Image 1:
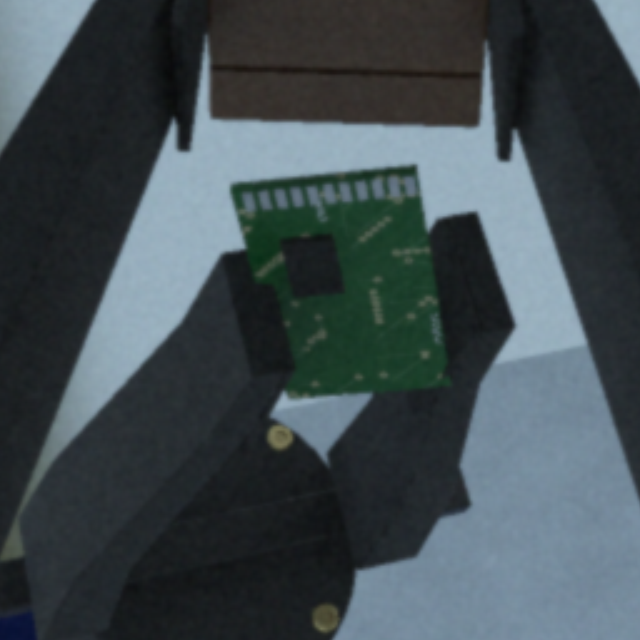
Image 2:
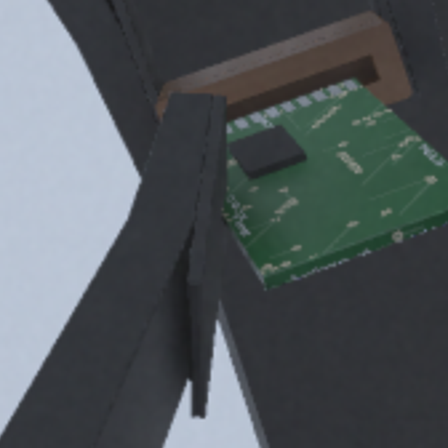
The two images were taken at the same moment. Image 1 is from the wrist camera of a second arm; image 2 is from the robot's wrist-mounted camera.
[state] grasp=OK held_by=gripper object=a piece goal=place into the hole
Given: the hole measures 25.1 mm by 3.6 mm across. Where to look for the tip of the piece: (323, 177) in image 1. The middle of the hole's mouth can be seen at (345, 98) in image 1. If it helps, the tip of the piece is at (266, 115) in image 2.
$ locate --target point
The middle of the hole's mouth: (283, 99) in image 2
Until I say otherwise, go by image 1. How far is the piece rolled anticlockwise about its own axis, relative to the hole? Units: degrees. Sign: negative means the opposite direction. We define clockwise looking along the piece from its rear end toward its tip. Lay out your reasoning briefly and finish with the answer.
Across its tip, its midline runs from (230, 187) to (417, 168)
Matched to the hole, that would run from (230, 184) to (417, 170)
So it's rolled about 2° clockwise
So: -2
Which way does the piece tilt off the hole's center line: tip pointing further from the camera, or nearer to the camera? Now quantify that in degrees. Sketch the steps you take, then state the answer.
Tip at (323, 177)
30 mm back along its center line: (354, 319)
If it were straight, that would be at (319, 356)
The difference has a component of 32.9 px further from the camera
At about 5.43 px/mm, that's 32.9 / 5.43 = 6.1 mm
Its rear end leans asin(6.1 / 30) = 12° that way, so its tip points nearer to the camera
So: 12 degrees nearer
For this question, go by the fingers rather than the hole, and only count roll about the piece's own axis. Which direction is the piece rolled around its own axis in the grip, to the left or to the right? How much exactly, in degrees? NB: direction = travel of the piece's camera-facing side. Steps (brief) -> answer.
Across its tip, its midline runs from (230, 187) to (417, 168)
Square in the fingers, that would run from (233, 209) to (411, 146)
So it's rolled about 17° to the left
So: 17 degrees left
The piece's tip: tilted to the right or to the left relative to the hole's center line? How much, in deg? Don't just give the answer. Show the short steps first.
Tip at (323, 177)
30 mm back along its center line: (354, 319)
If it were straight, that would be at (319, 356)
The difference has a component of 33.8 px to the right
At about 7.53 px/mm, that's 33.8 / 7.53 = 4.5 mm
Its rear end leans asin(4.5 / 30) = 9° that way, so its tip points to the left
So: 9 degrees left
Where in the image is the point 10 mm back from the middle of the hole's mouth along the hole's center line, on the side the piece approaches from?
(343, 164)
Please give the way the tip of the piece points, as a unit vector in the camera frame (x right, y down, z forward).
[-0.14, -0.74, -0.65]
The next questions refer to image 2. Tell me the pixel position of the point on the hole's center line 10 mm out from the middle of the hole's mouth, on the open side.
(286, 109)
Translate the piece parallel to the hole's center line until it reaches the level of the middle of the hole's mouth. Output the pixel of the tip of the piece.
(265, 103)
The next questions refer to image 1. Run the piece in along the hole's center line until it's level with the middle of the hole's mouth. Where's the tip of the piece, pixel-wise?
(324, 99)
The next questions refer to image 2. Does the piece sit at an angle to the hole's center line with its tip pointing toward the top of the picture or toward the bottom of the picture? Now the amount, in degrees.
8 degrees up
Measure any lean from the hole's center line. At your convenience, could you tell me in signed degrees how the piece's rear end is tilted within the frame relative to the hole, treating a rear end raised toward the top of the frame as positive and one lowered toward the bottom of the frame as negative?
-8°
